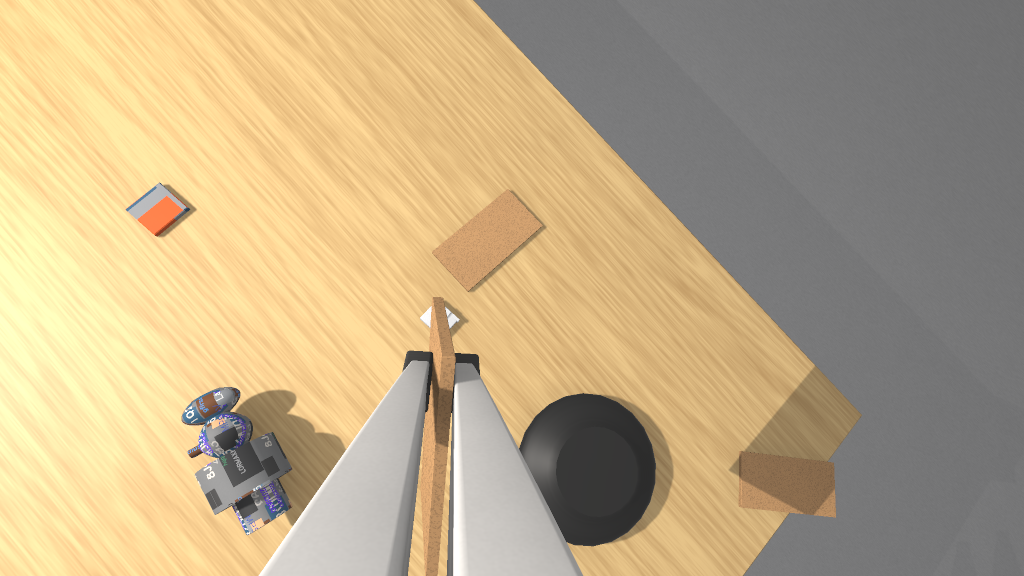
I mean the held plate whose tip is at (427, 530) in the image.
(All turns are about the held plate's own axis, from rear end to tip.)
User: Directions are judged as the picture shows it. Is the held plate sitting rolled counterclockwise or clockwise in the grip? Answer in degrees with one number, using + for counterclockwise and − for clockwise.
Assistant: 6

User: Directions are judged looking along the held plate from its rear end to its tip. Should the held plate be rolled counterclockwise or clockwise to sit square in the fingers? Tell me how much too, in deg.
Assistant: Clockwise, 6°

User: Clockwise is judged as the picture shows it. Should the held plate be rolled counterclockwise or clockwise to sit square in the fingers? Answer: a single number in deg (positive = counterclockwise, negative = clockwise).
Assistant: -6

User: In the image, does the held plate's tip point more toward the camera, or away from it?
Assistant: Away
